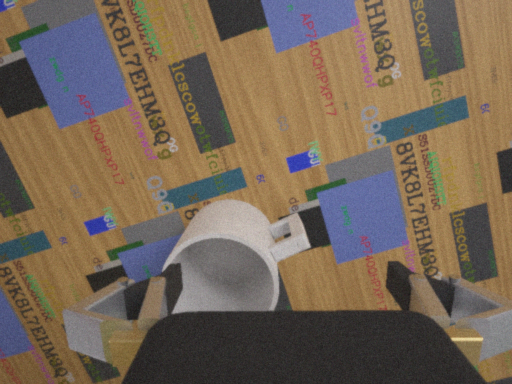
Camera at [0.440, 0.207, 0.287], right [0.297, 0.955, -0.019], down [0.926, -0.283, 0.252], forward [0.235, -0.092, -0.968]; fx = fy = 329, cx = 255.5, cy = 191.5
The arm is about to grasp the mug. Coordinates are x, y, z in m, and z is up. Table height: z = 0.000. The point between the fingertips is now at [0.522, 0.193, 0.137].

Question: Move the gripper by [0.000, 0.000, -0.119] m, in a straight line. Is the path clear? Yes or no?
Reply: No

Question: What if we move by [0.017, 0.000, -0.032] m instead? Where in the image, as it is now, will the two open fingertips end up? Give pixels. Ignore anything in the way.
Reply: [204, 274] and [373, 272]

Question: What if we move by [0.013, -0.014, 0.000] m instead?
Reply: [165, 305] and [364, 304]

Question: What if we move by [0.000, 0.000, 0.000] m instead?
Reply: [181, 276] and [386, 274]
